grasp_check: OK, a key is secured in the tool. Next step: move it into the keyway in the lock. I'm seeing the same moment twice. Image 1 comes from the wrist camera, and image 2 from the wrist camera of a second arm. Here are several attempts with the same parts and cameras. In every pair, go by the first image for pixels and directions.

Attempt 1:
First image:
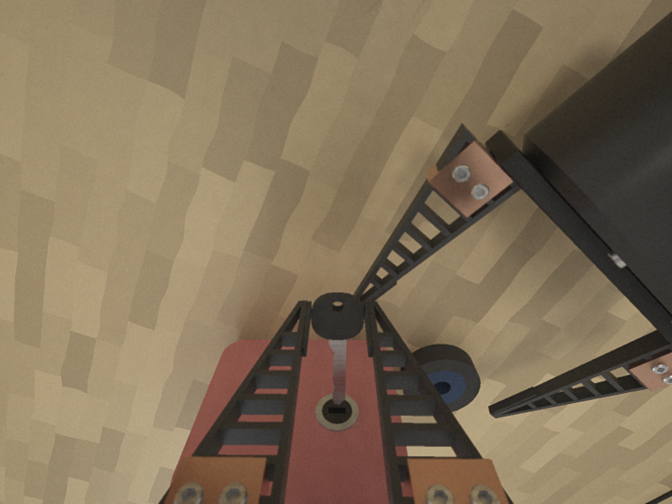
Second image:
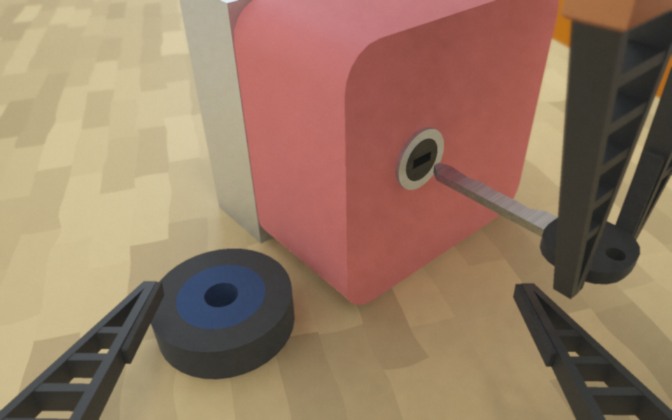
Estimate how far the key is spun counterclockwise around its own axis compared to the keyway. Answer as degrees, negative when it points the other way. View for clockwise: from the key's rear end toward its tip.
0
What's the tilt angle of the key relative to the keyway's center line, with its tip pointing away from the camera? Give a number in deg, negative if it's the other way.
0

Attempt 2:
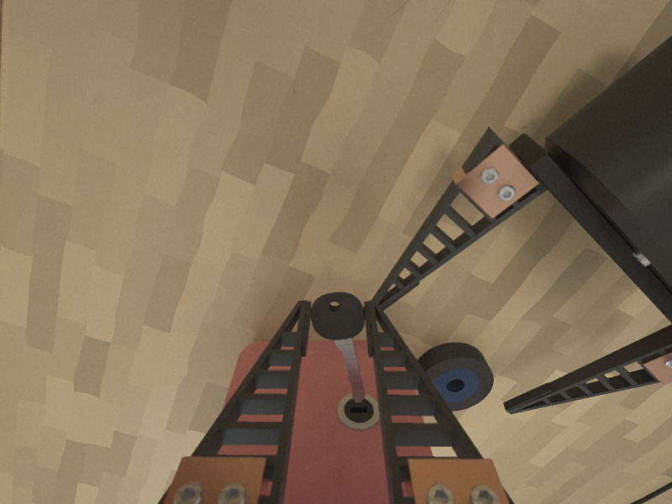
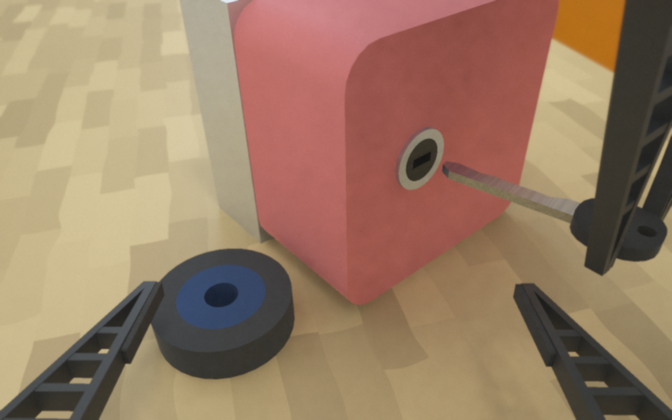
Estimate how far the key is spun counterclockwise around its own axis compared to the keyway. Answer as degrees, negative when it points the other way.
-3
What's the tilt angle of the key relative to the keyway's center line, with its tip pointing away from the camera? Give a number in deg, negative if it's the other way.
1

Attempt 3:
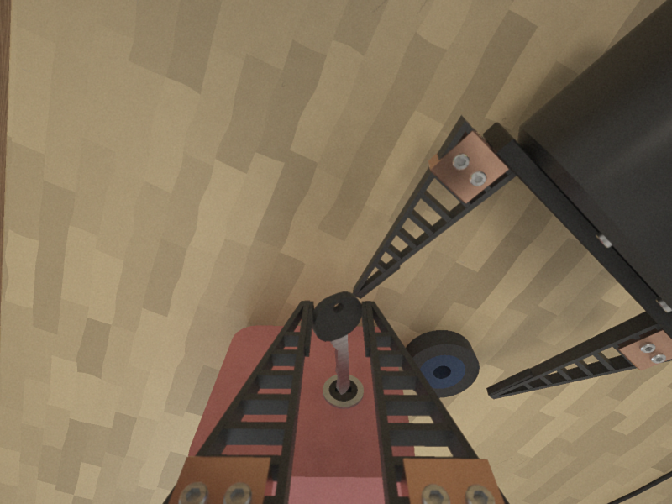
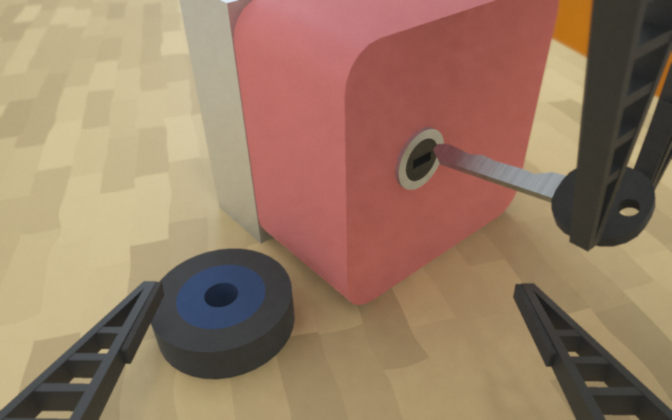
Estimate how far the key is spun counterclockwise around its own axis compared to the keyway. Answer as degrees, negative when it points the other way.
28
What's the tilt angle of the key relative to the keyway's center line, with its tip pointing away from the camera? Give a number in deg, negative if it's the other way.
6
